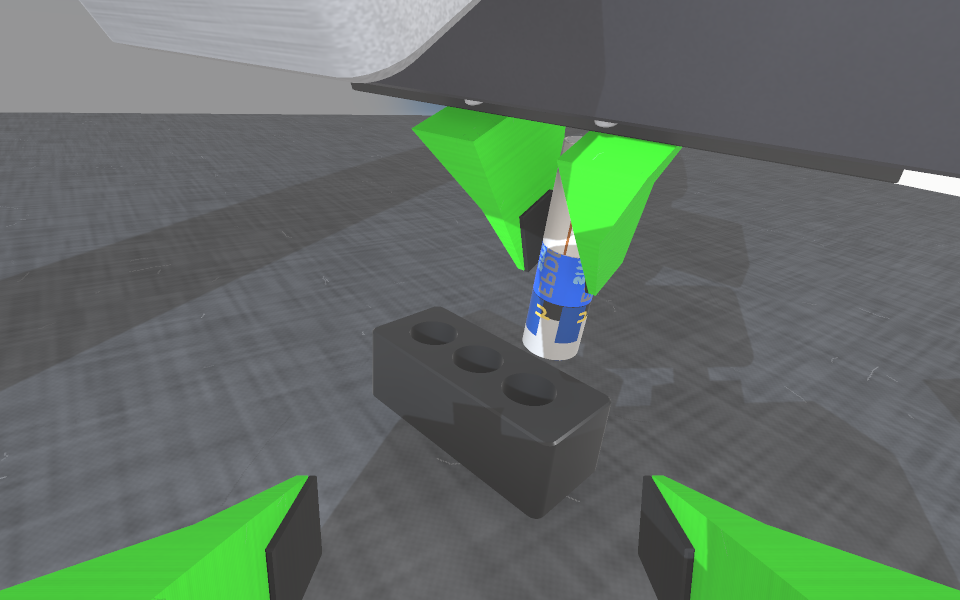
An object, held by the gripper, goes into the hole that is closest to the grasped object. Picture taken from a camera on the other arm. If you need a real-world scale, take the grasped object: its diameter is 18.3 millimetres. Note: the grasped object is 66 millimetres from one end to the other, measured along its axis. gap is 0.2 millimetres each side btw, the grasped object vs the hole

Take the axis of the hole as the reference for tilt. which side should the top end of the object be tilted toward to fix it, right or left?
left
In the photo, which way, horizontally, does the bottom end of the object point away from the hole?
Left
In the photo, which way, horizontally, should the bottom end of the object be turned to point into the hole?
Right
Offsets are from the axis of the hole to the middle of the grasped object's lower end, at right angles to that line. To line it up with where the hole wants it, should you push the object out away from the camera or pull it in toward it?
Pull in
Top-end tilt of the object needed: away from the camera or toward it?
The top end needs tilting 2° away from the camera.
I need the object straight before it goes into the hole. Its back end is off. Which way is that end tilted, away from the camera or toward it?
Toward the camera.
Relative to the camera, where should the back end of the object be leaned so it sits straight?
Away from the camera
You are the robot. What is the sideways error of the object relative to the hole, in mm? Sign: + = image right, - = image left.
+5 mm
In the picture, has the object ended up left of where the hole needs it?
No
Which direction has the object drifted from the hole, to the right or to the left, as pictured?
It has drifted to the right.
